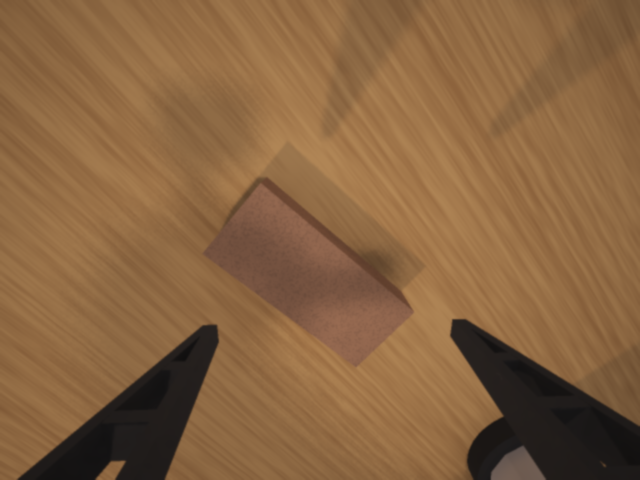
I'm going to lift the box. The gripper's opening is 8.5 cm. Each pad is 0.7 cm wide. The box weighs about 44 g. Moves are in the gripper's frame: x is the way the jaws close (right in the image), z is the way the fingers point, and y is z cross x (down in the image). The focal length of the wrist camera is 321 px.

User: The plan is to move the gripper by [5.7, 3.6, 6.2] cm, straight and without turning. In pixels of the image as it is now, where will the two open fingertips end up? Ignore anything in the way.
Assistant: [350, 324] and [493, 321]

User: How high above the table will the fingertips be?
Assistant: 3.6 cm

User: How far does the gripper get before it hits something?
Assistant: All the way

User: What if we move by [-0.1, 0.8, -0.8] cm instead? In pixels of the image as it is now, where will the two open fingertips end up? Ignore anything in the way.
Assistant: [210, 367] and [454, 360]

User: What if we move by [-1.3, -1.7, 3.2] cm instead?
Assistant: [203, 256] and [396, 254]

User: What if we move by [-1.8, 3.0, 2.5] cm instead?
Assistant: [198, 361] and [383, 356]

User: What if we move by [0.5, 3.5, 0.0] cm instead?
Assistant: [239, 412] and [453, 405]

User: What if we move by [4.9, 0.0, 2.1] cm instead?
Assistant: [347, 302] and [541, 298]

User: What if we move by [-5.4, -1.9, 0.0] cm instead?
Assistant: [48, 287] and [302, 282]

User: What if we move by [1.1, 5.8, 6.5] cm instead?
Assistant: [273, 353] and [411, 350]

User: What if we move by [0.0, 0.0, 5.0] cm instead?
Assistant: [243, 276] and [409, 273]
